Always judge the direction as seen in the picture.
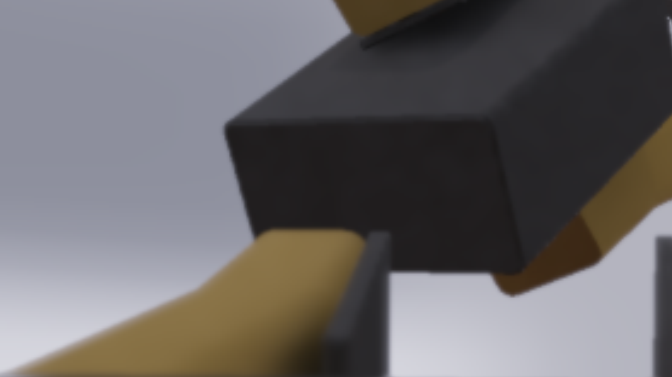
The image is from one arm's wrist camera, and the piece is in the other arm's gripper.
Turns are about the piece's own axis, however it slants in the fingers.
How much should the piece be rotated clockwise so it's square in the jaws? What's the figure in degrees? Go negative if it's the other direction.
-19
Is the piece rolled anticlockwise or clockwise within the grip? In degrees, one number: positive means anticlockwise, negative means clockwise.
-19
